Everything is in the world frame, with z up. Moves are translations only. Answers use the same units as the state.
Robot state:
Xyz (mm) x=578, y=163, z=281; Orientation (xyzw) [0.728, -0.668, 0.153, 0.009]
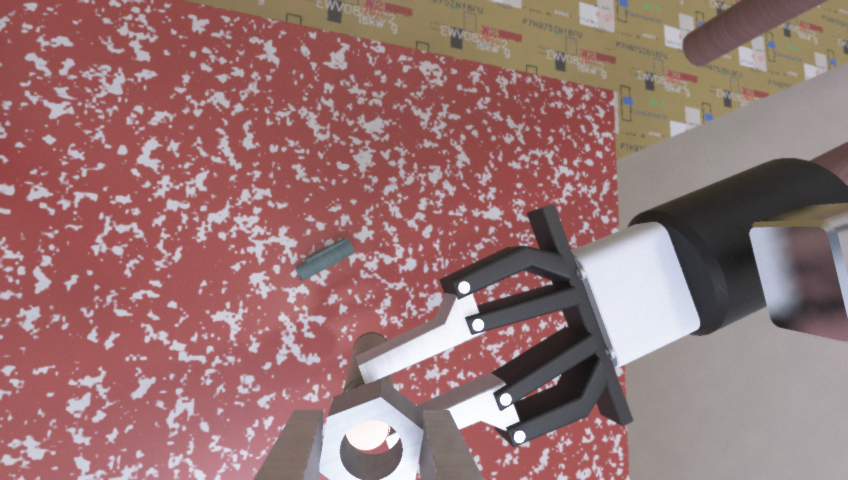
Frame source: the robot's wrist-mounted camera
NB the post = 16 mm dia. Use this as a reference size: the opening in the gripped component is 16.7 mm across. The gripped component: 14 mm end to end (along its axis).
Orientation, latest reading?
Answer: [0.728, -0.668, 0.153, 0.009]
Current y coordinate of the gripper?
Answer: 163
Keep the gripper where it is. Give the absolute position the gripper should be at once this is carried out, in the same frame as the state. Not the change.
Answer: x=578, y=163, z=281
